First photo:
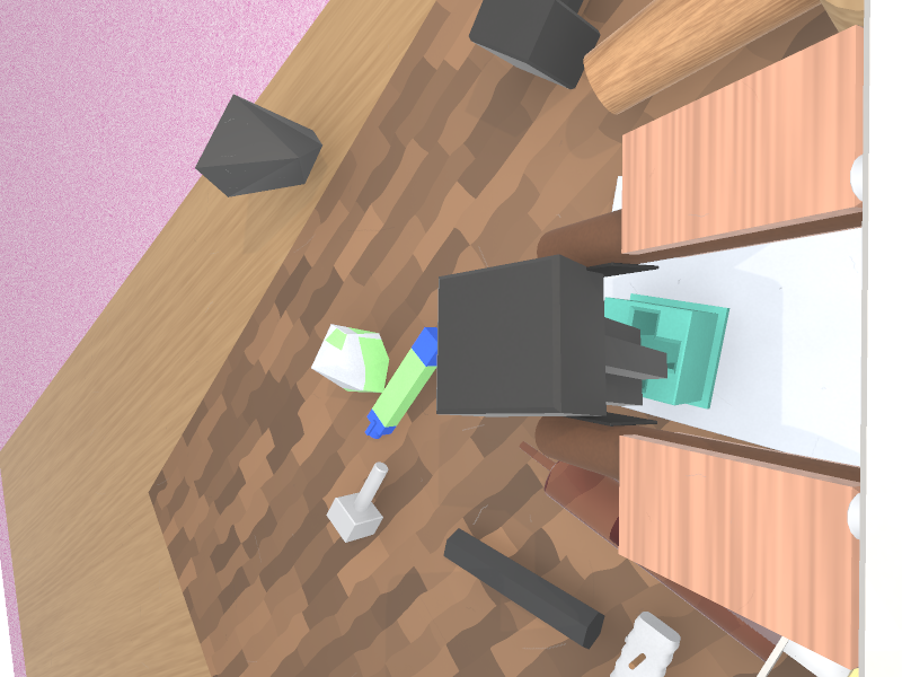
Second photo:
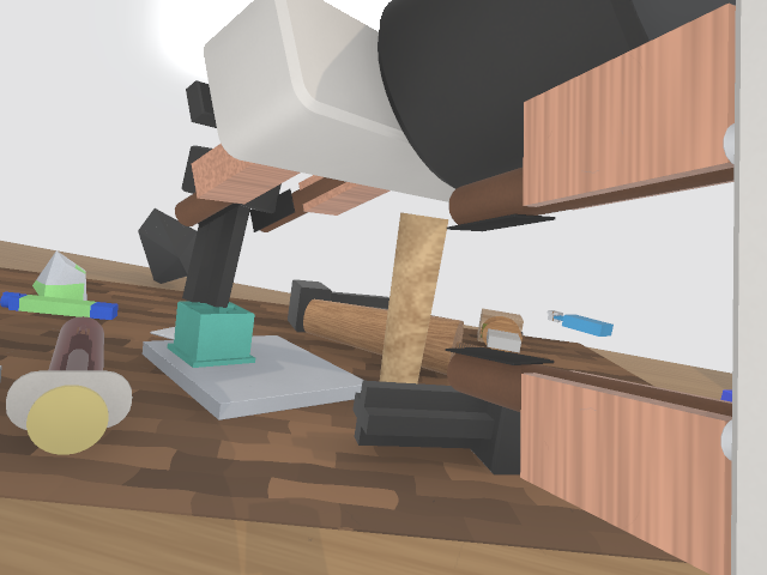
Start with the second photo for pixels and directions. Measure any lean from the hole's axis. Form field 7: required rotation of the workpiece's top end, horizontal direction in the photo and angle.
Left, 7°
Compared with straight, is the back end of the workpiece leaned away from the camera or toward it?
Away from the camera
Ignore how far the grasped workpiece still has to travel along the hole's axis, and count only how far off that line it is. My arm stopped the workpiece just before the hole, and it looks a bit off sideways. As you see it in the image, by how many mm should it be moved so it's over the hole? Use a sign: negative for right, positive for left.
-4.7 mm
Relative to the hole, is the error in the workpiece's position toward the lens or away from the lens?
Toward the lens
